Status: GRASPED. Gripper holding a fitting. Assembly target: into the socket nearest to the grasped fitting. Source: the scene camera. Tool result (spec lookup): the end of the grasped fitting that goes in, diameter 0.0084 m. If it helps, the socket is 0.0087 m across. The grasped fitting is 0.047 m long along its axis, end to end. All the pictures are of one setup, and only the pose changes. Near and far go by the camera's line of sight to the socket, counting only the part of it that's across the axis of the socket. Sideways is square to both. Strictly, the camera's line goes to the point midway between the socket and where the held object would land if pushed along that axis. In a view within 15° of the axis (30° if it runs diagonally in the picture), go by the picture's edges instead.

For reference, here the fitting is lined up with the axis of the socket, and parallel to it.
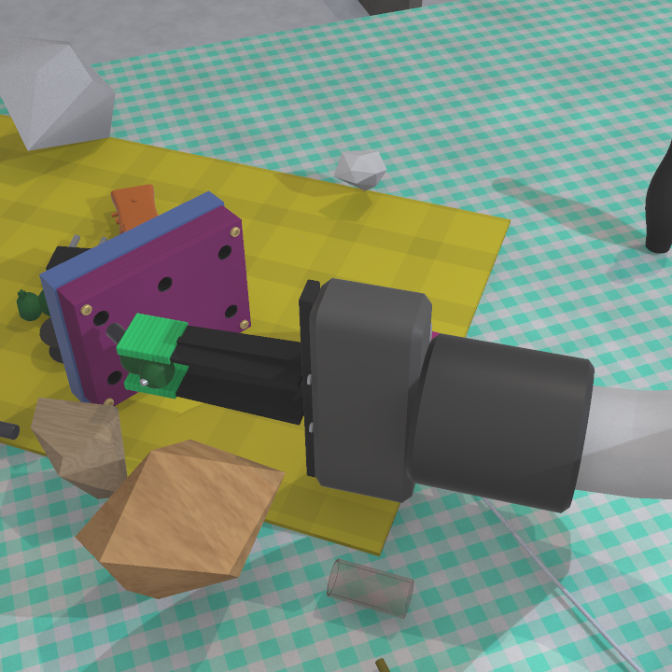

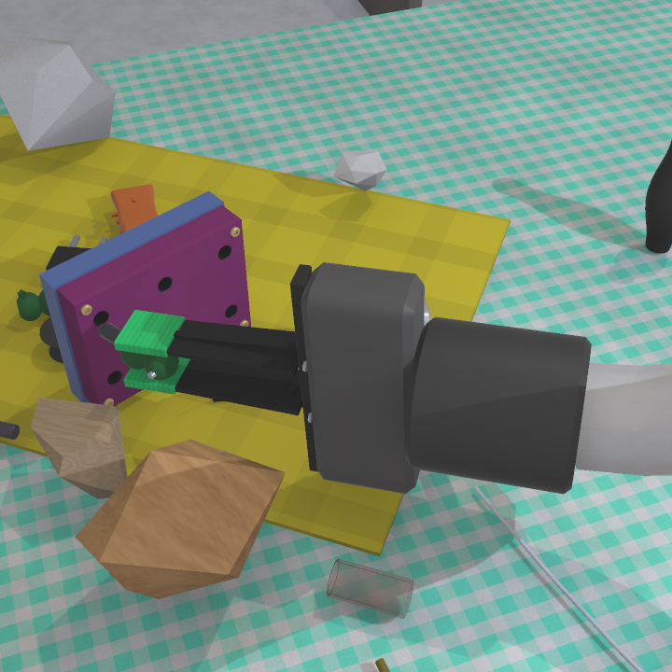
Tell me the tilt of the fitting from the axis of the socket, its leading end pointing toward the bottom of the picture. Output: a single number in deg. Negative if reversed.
10.6
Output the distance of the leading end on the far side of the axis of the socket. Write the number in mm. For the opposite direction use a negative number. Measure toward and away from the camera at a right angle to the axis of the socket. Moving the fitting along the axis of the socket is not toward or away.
-1.6
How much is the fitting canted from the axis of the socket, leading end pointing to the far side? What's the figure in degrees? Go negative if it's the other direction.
-5.2
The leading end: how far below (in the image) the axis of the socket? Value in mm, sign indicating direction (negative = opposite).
2.7
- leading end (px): (104, 329)
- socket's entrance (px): (101, 318)
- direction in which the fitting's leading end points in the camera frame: [-0.80, -0.41, 0.43]

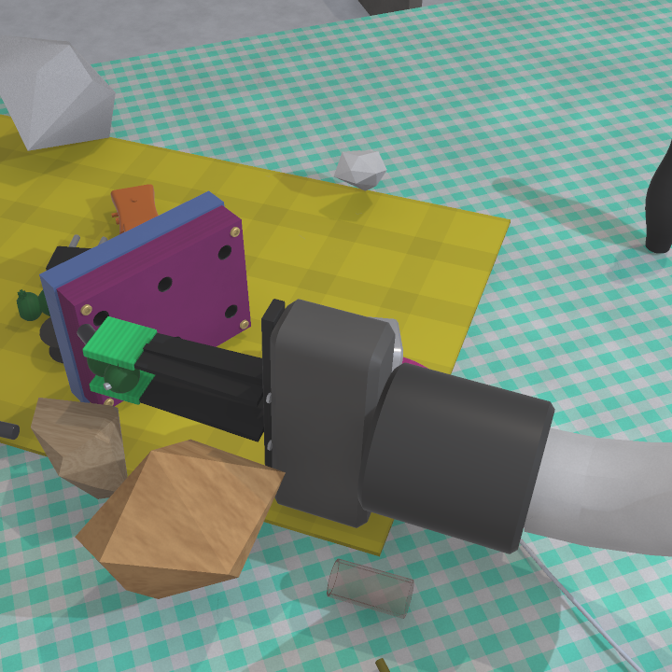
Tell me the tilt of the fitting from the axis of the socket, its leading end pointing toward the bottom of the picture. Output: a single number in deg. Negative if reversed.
-4.6
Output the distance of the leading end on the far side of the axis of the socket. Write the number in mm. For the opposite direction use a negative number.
-3.2
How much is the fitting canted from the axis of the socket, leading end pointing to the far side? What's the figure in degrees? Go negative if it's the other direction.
0.5
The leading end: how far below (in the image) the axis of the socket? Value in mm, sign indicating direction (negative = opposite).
10.3
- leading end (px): (84, 330)
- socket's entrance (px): (101, 318)
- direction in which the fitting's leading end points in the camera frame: [-0.61, -0.56, 0.56]

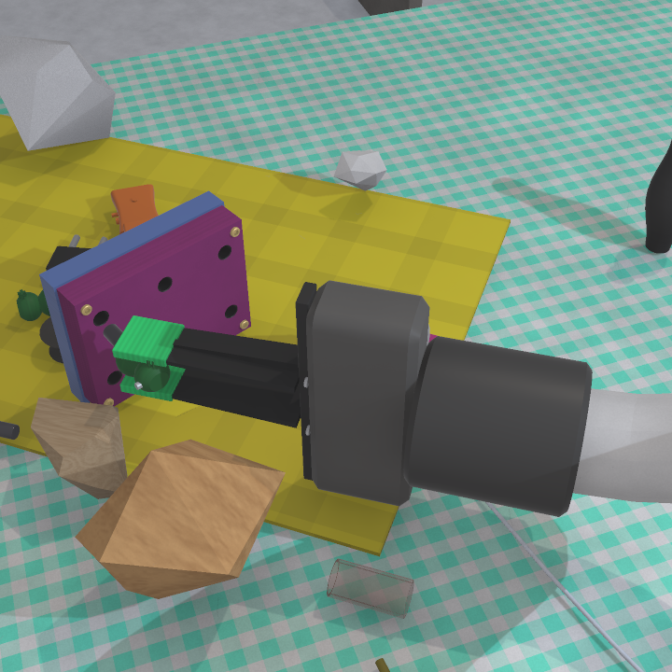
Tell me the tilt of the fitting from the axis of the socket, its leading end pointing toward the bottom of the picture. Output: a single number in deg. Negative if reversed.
-2.1
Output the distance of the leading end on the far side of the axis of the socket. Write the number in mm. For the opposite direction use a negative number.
-1.9
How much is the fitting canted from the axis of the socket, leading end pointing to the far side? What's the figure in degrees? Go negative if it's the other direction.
0.1
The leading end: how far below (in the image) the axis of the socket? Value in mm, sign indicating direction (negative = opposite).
1.4
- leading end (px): (110, 330)
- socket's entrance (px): (101, 318)
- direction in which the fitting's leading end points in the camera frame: [-0.64, -0.54, 0.55]
